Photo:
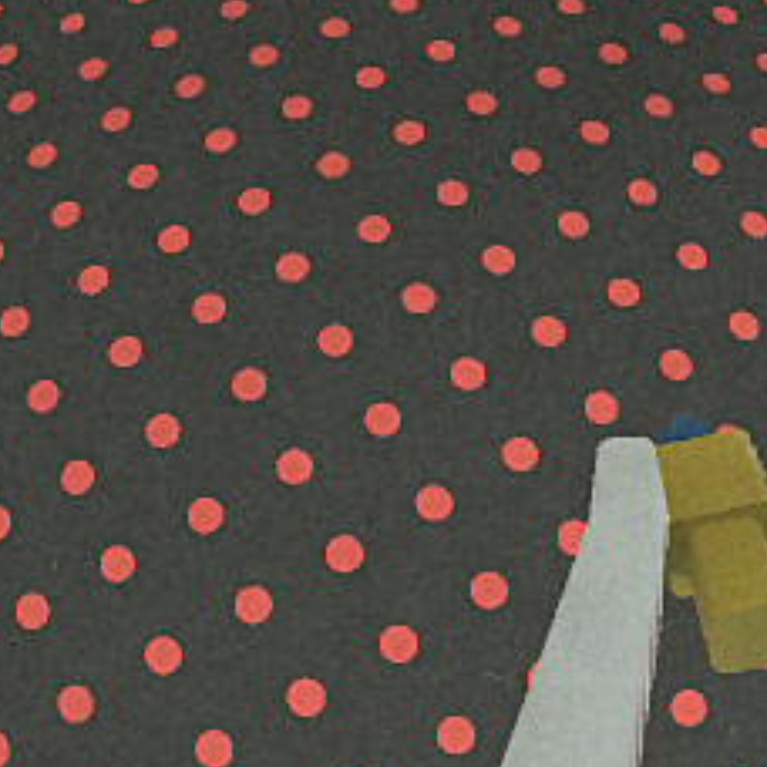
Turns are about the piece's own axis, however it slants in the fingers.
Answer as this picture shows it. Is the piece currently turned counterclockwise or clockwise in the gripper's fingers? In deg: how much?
Counterclockwise, 11.5°
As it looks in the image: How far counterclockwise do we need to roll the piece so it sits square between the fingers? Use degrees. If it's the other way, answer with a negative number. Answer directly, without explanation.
-11.5
